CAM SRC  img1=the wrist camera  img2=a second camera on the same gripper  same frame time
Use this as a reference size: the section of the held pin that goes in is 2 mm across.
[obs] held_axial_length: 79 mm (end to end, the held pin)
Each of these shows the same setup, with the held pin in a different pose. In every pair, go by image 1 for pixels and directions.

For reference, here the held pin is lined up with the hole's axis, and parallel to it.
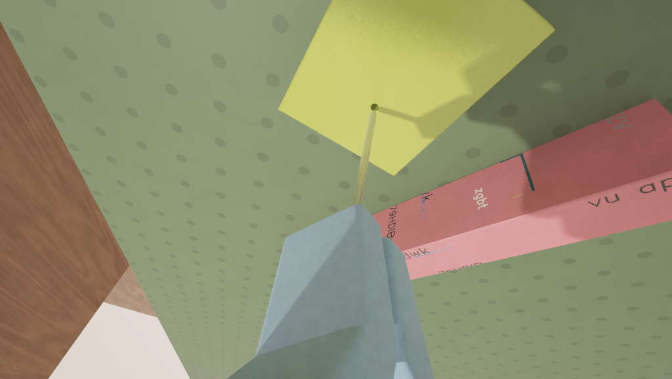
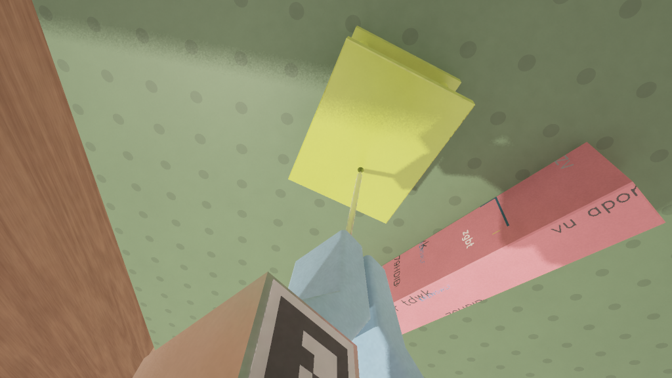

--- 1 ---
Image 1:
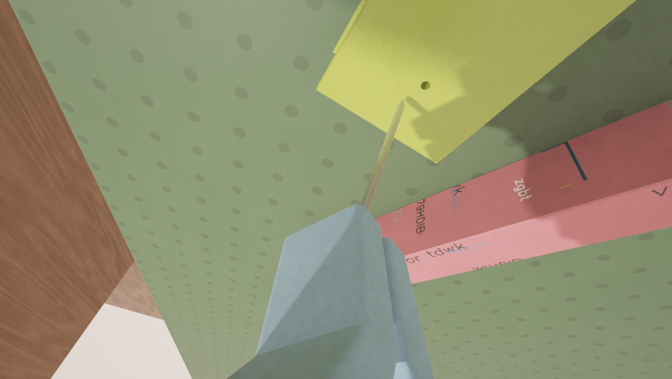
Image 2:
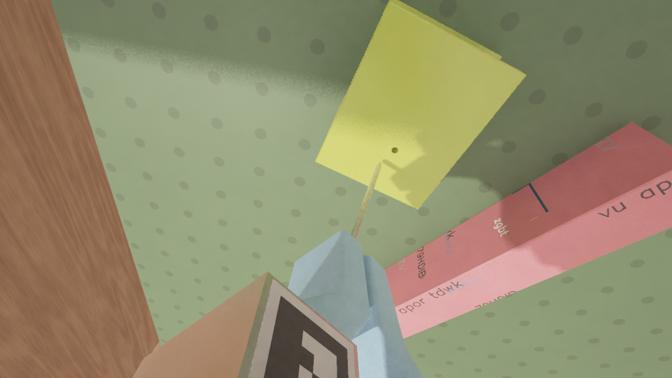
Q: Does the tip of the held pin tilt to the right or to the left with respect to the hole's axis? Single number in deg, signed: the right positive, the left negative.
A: 10.3

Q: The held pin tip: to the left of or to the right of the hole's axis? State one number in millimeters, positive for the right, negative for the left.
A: -5.9
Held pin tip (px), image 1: (403, 99)

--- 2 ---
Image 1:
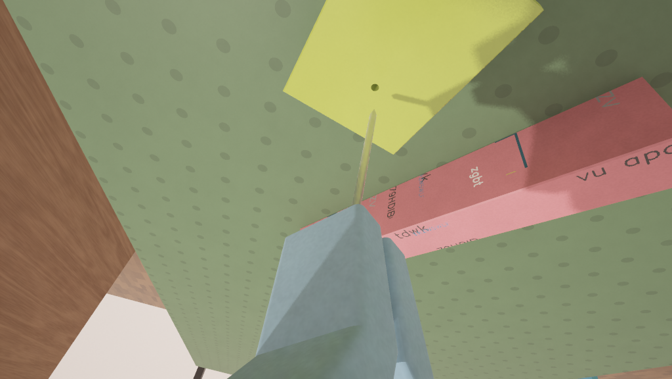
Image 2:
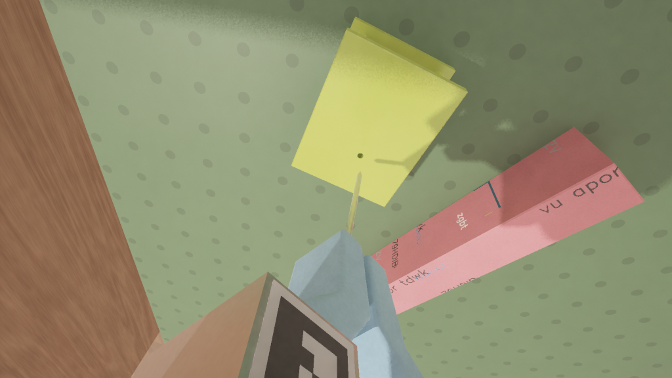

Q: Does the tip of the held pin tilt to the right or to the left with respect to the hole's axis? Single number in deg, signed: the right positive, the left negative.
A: 0.7

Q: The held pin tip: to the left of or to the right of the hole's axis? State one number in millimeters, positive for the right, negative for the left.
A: 0.9
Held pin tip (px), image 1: (374, 109)

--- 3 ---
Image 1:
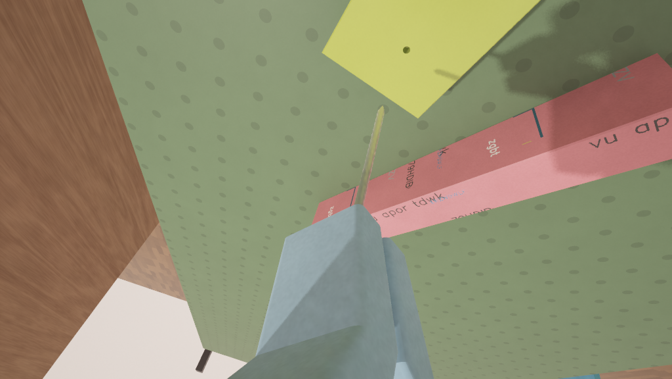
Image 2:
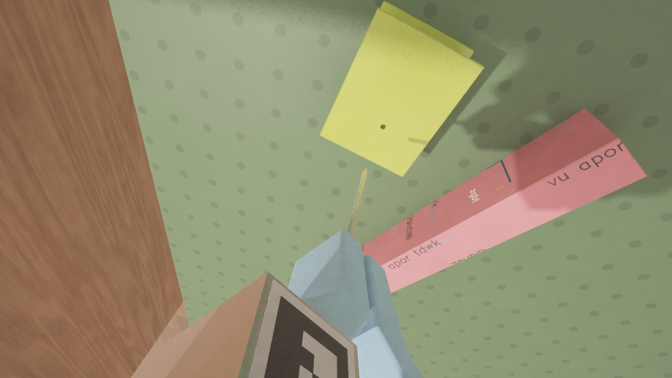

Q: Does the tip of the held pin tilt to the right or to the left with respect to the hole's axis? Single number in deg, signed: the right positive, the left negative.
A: 0.0

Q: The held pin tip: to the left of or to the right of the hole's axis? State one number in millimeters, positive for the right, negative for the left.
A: -3.7
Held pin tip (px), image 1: (382, 106)
